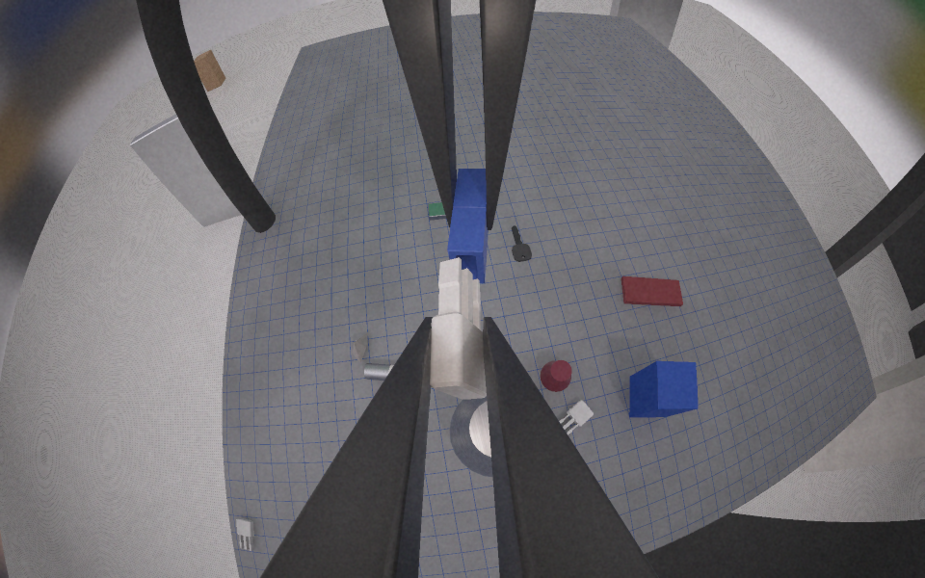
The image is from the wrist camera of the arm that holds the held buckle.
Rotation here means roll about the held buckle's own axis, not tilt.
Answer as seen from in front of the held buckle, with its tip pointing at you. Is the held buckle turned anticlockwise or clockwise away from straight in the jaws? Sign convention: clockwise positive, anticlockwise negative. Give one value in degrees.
+25
